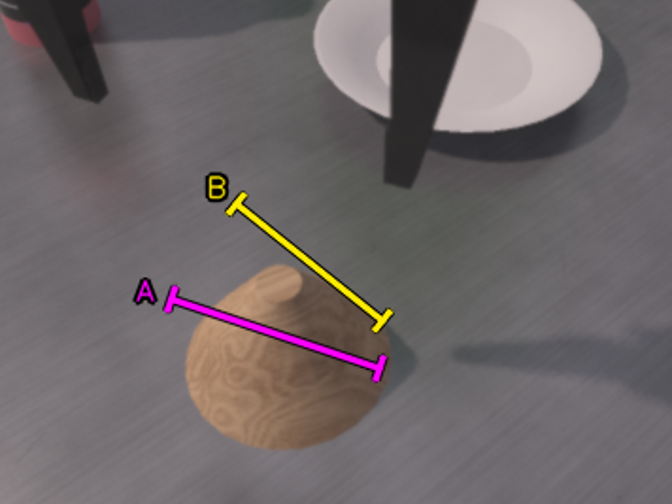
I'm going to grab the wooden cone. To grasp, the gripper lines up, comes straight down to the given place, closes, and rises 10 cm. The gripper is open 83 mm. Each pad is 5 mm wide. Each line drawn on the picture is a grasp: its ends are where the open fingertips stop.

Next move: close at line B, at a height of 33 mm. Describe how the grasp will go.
The fingers miss it, and close on air.
